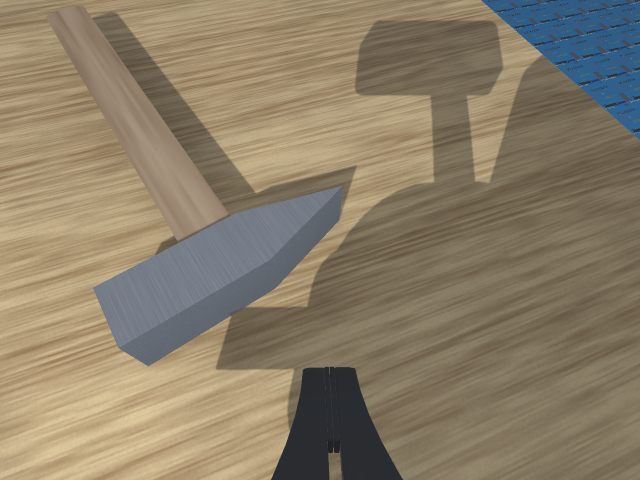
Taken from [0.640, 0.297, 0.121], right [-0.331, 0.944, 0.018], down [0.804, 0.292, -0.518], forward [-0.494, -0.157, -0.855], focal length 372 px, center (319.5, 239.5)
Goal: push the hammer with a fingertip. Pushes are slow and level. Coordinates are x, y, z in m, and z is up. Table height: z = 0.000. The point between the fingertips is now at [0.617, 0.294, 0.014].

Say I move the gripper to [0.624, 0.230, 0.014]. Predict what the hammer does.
It slides, and turns clockwise by about 20° (seen from above).
